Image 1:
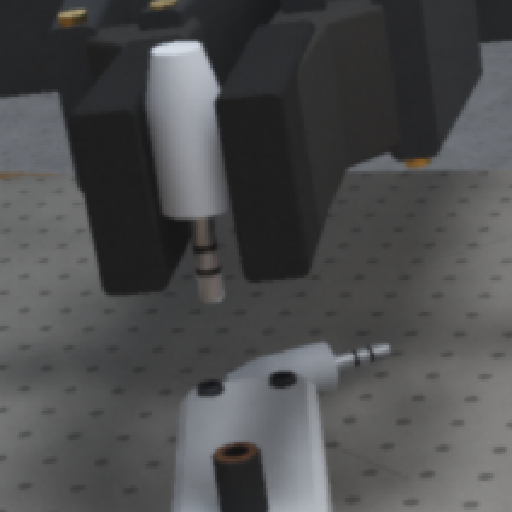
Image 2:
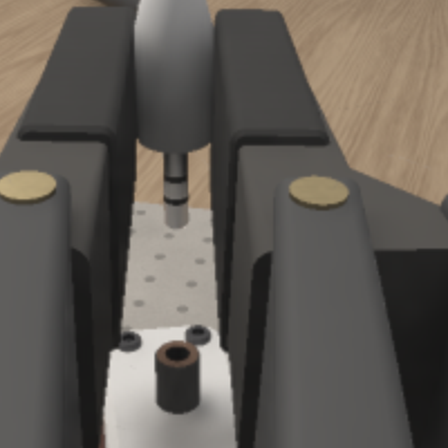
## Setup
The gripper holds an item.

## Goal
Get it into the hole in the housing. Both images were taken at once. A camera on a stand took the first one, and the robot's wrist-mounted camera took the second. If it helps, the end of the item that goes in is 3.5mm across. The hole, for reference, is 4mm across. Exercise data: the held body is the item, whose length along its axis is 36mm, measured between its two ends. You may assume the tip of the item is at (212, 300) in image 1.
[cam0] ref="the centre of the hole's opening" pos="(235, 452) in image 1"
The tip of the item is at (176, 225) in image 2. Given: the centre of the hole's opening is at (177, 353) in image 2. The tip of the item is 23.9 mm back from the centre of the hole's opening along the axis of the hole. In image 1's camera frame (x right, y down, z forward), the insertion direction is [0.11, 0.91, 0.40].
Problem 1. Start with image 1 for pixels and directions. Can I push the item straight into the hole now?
Yes. It's lined up and straight, so guide it straight in.
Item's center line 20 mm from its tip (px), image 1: (193, 164)
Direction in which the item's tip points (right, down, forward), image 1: [0.10, 0.91, 0.40]
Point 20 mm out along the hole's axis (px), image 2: (176, 247)
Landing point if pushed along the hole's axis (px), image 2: (177, 354)
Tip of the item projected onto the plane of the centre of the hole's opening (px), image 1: (236, 451)
